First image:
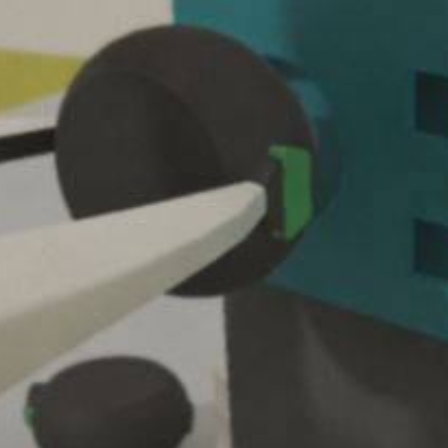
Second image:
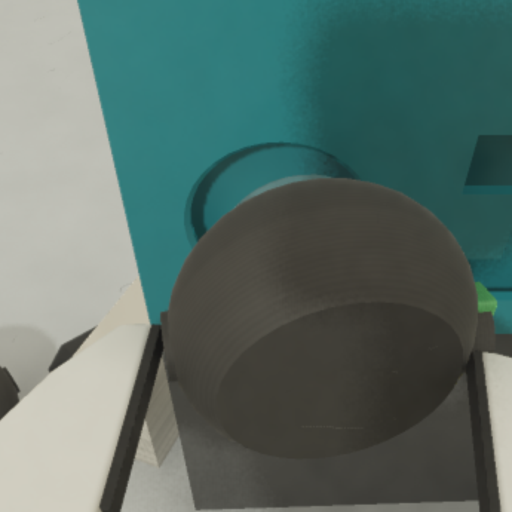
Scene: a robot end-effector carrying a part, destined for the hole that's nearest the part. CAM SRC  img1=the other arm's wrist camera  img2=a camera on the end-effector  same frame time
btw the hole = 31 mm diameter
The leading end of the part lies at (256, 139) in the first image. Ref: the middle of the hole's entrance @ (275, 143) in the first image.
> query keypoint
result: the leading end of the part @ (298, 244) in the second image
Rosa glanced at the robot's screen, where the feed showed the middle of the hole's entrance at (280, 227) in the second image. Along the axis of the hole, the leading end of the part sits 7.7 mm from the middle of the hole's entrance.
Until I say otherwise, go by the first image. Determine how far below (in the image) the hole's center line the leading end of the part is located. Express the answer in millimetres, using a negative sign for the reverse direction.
-1.6
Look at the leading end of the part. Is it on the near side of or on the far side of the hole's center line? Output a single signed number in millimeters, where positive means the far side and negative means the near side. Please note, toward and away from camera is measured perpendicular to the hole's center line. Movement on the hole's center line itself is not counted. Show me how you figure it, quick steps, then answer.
The first image: leading end at (256, 139), hole at (275, 143)
The second image: leading end at (298, 244), hole at (280, 227)
Let g be the gap along the axis, d the offset away from the first image's camera, and s the offset downward in the first image
s ≈ -1.6 mm
In the first image it looks 3.1 mm out along the axis: 0.72 g + 0.69 d = 3.1
In the second image it looks 2.9 mm across the axis (right is positive): -0.95 d + 0.32 s = 2.9
Solving: g = 7.7 mm, d = -3.6 mm
So: -3.6
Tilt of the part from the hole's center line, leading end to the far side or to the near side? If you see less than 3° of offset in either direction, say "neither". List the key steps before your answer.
If it were straight, the part would be seen about 47° from end-on
It's seen about 39° from end-on
Its back end leans 47 - 39 = 8° to the near side, so its leading end points to the far side
So: Far side
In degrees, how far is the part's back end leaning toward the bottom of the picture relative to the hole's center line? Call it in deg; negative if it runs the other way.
3
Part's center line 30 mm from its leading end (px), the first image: (141, 180)
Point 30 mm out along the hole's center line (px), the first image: (148, 179)
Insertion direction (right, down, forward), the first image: [0.55, -0.30, 0.78]
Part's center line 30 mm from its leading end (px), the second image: (341, 388)
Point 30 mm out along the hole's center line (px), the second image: (286, 361)
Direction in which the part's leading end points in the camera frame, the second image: [-0.22, -0.79, 0.57]
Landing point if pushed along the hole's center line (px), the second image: (296, 214)
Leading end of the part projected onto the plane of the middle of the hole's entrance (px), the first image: (286, 131)
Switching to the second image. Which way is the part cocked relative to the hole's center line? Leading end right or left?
Left
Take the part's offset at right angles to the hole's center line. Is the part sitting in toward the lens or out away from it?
in
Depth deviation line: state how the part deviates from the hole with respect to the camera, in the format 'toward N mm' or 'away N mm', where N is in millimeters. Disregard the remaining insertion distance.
toward 2.6 mm
